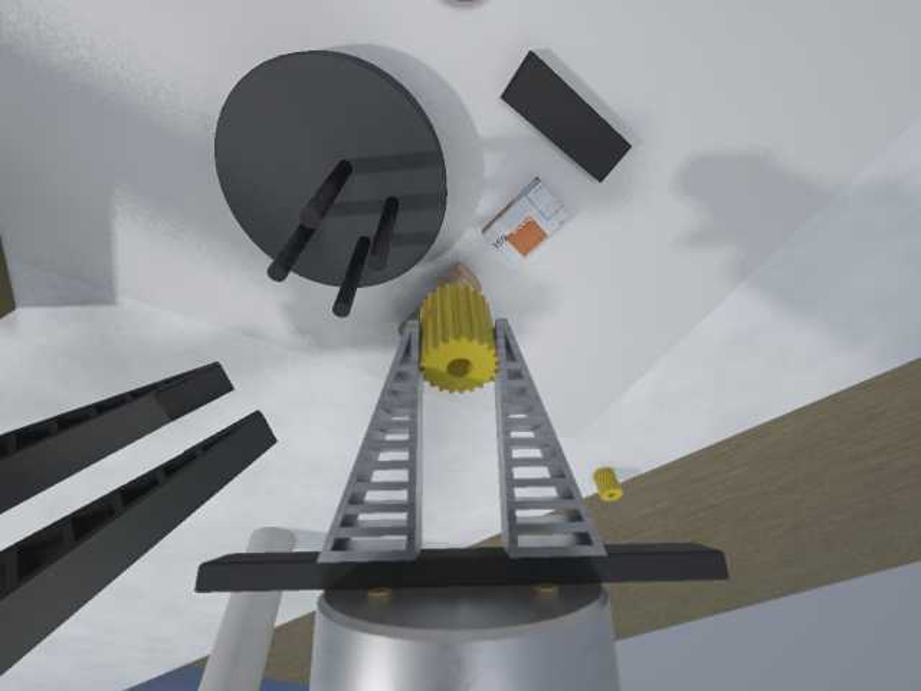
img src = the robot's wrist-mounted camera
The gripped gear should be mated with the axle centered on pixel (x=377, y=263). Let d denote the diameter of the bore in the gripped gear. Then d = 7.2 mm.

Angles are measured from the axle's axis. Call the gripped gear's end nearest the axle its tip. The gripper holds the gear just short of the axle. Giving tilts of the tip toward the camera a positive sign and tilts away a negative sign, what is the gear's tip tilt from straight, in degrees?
+4°
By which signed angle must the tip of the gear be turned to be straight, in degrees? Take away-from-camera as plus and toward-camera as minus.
+4°
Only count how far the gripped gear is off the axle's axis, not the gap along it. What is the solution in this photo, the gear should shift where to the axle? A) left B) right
A
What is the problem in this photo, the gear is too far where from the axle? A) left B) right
B
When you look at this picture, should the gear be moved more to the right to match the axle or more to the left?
left
